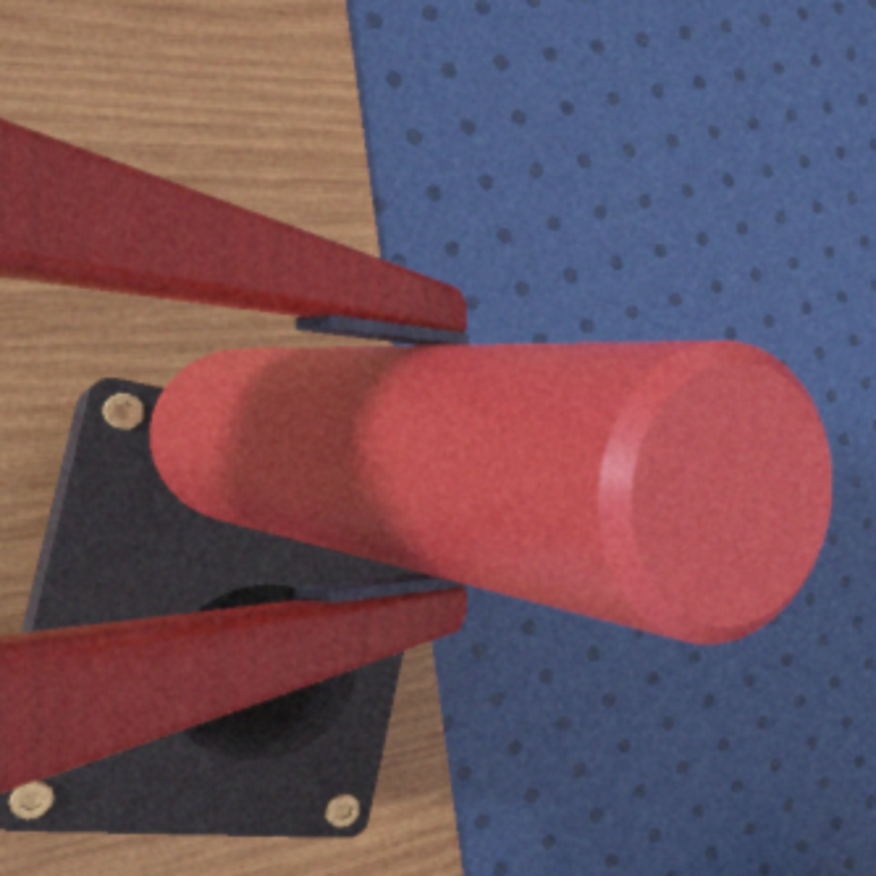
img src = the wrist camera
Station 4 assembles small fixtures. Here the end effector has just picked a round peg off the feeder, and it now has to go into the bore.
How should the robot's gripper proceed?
Swing the round peg's rear end 11 degrees left and 3 degrees up in the image, pivoting on its tip. Move the round peg 0.56 cm right and 4.35 cm down in the image. Then push it straight in.
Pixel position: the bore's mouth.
[264, 672]
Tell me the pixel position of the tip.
[243, 435]
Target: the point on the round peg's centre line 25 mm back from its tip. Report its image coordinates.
[303, 442]
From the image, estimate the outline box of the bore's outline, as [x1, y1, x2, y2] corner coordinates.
[163, 584, 357, 760]
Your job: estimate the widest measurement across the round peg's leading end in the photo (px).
158
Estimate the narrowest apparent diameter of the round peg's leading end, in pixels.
149
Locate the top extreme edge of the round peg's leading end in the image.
[243, 360]
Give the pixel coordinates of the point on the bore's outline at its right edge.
[357, 663]
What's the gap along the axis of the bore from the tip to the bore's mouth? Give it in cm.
Can't tell exactly from nearly end-on: probably 0.00 to 2.20 cm. A side view would help.
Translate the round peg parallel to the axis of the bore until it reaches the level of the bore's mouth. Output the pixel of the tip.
[227, 436]
